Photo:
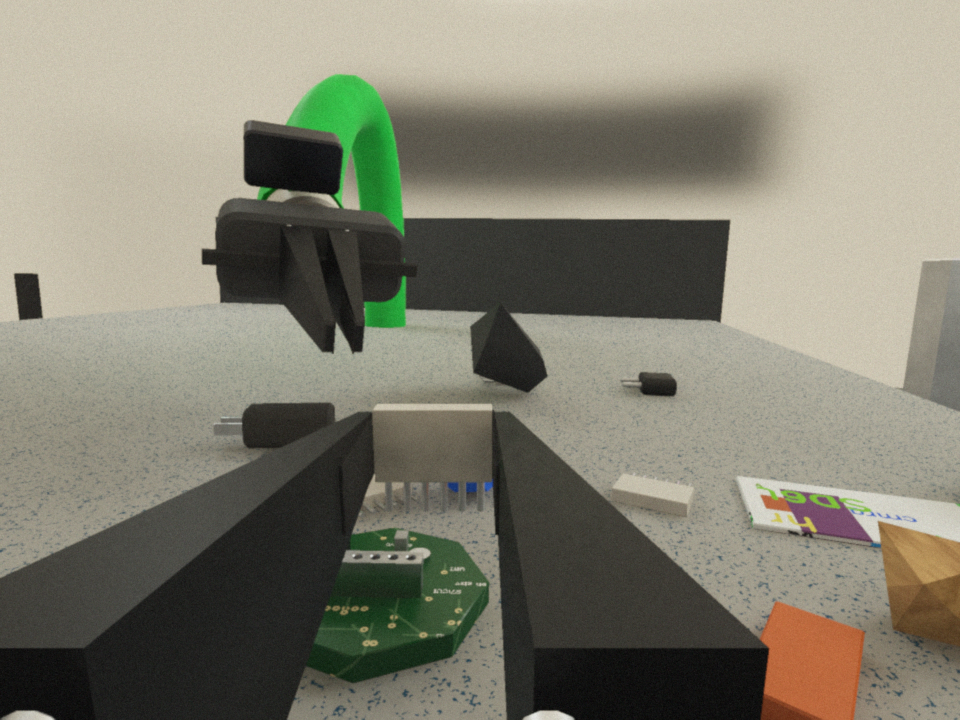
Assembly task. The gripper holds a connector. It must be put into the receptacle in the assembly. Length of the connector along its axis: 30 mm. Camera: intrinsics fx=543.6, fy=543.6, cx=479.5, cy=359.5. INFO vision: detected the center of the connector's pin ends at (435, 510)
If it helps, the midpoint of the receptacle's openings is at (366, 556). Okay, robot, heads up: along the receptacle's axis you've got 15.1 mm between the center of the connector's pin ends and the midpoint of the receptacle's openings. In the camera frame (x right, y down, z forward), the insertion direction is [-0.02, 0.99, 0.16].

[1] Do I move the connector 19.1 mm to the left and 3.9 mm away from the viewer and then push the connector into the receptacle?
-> Yes. It's already straight, so go ahead.
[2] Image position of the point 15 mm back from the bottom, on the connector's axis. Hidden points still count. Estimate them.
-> (434, 459)
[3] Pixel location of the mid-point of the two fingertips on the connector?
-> (435, 436)
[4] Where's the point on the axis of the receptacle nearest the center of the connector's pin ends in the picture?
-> (365, 506)
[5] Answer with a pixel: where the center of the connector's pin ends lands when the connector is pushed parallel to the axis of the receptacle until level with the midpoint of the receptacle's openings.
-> (434, 560)
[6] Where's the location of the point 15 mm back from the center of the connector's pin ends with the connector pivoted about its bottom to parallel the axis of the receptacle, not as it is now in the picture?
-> (435, 458)
